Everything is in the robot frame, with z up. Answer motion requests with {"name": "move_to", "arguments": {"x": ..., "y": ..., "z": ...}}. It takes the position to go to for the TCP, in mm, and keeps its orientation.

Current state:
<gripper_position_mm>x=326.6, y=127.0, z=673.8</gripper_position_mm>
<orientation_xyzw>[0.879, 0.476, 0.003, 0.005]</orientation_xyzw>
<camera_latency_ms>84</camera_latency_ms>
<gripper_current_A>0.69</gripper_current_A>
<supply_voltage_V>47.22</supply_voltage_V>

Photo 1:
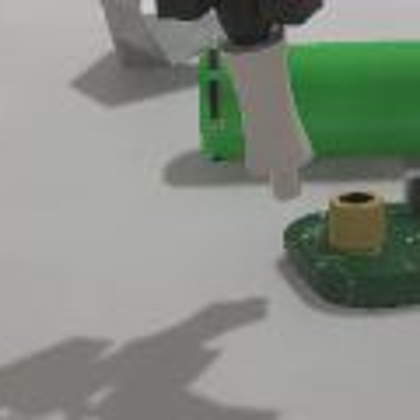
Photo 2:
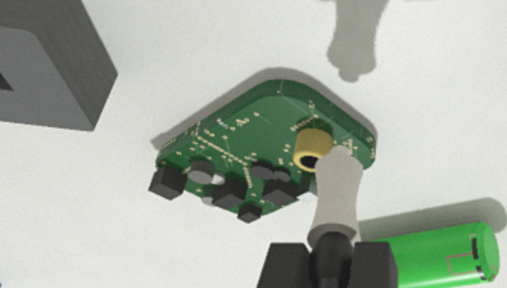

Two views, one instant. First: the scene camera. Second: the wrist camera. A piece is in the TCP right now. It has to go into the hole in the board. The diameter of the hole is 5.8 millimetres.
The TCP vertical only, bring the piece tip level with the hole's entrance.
{"name": "move_to", "arguments": {"x": 326.6, "y": 127.0, "z": 671.4}}
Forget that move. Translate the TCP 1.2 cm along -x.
{"name": "move_to", "arguments": {"x": 314.6, "y": 127.0, "z": 673.8}}
